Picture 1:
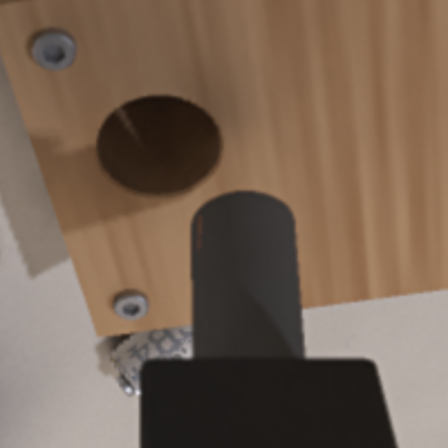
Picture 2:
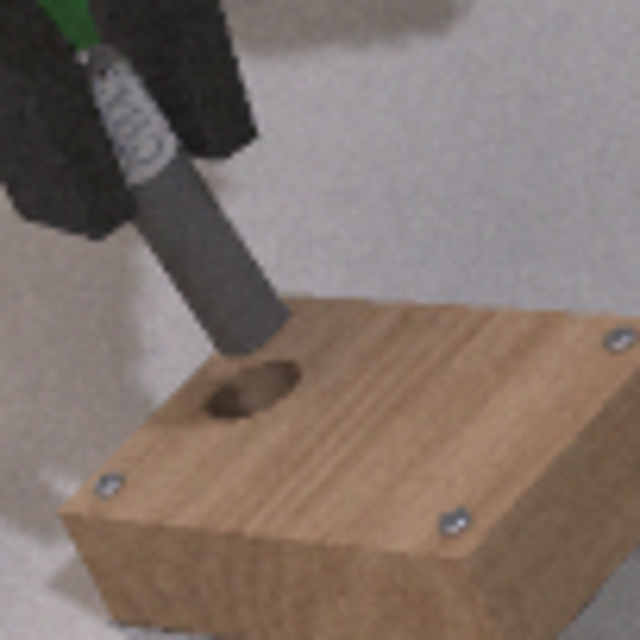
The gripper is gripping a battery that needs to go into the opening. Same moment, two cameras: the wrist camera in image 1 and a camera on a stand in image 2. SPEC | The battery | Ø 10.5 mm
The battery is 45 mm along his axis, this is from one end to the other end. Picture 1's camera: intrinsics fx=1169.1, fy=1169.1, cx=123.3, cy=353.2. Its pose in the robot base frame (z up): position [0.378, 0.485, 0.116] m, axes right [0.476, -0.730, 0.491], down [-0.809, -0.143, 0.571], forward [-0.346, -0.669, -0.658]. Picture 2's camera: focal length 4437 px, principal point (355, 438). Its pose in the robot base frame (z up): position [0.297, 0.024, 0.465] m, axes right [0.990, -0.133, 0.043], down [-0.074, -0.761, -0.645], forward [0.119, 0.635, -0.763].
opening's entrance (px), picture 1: (158, 148)
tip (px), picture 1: (242, 223)
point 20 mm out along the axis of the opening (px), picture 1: (159, 279)
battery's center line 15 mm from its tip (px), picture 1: (247, 344)
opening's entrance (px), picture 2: (253, 388)
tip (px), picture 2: (253, 331)
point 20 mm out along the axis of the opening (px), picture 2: (192, 264)
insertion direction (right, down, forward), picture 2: [0.38, 0.79, 0.48]
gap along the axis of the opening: 11.4 mm
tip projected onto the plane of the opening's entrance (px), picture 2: (287, 402)
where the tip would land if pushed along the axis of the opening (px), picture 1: (236, 152)

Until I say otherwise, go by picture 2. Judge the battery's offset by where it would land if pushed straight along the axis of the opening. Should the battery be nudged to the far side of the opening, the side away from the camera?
Yes

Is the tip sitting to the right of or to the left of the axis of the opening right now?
right

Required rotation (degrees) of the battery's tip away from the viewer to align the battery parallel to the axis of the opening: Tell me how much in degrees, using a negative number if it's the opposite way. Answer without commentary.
-2

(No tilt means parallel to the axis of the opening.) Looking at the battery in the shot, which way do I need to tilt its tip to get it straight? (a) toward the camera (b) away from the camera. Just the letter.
a

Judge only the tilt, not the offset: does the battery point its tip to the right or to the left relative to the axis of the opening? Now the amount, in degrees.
right, 6°

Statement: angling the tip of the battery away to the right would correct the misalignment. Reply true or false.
false
